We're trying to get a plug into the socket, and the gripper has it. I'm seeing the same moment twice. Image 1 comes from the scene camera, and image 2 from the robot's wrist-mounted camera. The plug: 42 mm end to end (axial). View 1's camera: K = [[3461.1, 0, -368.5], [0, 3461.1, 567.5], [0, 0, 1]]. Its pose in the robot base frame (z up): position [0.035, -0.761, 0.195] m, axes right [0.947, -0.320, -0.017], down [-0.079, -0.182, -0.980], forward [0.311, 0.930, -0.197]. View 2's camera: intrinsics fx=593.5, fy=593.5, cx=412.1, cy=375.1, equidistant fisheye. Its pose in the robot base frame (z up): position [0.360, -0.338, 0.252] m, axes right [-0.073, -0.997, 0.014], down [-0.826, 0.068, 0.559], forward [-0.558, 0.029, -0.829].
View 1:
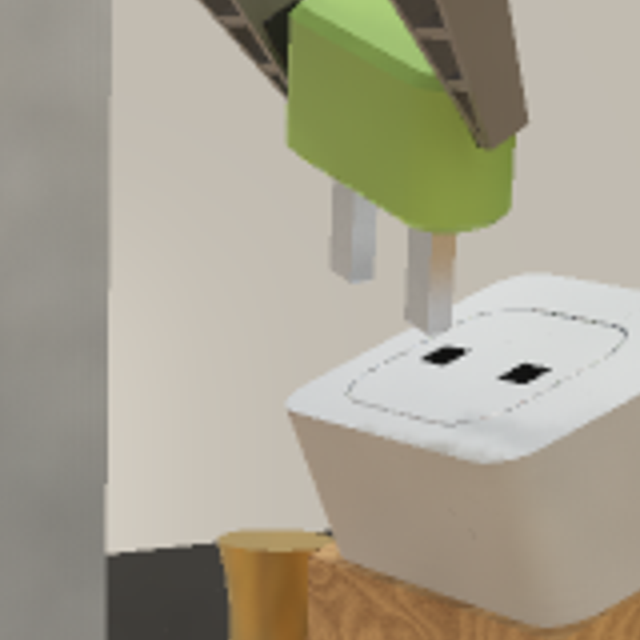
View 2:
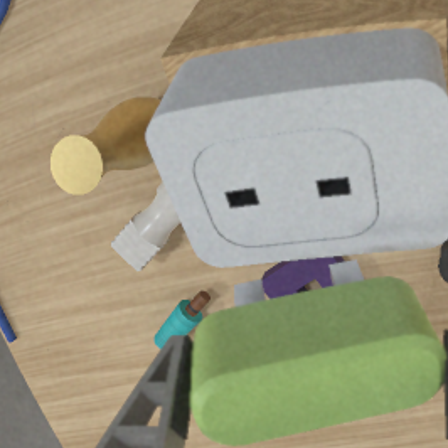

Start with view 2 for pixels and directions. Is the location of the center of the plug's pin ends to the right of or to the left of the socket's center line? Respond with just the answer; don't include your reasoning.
right
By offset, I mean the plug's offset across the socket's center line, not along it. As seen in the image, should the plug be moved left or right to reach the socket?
Left
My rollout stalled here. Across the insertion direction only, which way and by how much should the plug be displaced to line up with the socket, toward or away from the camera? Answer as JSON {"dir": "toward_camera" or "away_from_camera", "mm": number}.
{"dir": "toward_camera", "mm": 11.0}
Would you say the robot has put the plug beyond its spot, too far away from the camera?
Yes
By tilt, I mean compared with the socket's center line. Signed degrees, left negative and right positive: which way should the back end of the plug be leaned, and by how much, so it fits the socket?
-8°
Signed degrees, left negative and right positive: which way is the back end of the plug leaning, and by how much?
+8°
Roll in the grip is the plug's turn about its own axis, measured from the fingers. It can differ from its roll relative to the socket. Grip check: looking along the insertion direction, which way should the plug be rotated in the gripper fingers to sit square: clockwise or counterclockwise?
Clockwise
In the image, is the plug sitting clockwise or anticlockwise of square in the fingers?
anticlockwise
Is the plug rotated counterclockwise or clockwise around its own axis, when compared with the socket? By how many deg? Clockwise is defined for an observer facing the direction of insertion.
3 degrees clockwise
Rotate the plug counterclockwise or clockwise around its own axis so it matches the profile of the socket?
counterclockwise
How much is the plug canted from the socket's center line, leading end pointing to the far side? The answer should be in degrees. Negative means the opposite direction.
19
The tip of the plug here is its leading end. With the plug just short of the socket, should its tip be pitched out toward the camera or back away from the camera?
Out toward the camera
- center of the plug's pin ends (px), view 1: (388, 301)
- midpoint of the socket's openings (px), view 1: (483, 364)
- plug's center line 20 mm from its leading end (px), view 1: (394, 175)
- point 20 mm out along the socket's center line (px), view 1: (442, 245)
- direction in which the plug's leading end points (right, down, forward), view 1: [0.05, 0.89, 0.45]
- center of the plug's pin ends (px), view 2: (296, 278)
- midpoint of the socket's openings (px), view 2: (287, 192)
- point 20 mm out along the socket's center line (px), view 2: (277, 252)
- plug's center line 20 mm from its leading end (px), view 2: (306, 327)
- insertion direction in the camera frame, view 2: [-0.04, -0.84, 0.55]
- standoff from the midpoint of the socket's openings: 16.6 mm
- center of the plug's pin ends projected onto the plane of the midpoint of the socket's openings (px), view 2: (302, 228)
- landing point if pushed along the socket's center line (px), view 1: (423, 400)
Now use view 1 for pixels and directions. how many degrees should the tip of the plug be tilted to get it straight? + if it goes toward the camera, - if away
+6°
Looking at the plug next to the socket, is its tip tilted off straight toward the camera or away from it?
Its tip is tilted off away from the camera.
